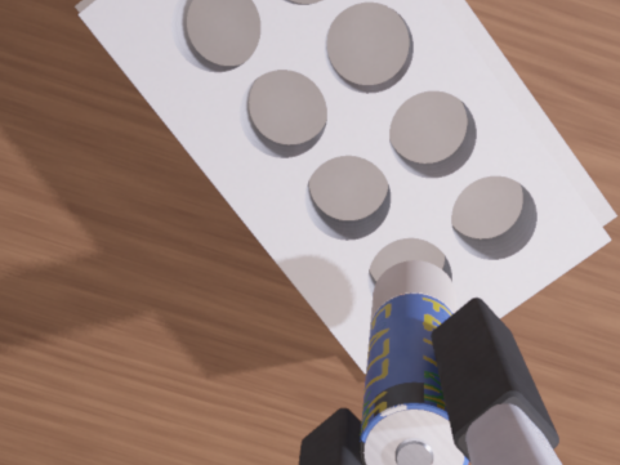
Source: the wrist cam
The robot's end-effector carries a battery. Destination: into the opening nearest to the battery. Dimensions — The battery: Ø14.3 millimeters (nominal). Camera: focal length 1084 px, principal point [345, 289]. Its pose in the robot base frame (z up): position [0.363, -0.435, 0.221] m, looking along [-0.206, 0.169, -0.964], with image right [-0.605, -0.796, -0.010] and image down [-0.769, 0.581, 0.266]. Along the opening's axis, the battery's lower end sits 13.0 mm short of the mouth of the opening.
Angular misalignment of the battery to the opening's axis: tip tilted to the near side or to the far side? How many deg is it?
7° to the near side
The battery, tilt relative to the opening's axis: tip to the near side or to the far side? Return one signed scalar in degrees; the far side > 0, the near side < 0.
-7
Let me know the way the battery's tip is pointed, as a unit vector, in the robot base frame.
[0.08, -0.12, -0.99]
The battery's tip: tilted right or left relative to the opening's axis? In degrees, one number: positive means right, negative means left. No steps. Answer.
4
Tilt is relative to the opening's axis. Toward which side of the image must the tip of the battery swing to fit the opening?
Left
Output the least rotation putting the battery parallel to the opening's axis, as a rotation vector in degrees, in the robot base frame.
[7, 4, 0]
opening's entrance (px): [410, 279]
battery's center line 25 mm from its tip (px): [414, 364]
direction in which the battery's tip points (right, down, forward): [0.06, -0.39, 0.92]
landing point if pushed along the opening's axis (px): [410, 278]
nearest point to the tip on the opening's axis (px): [413, 298]
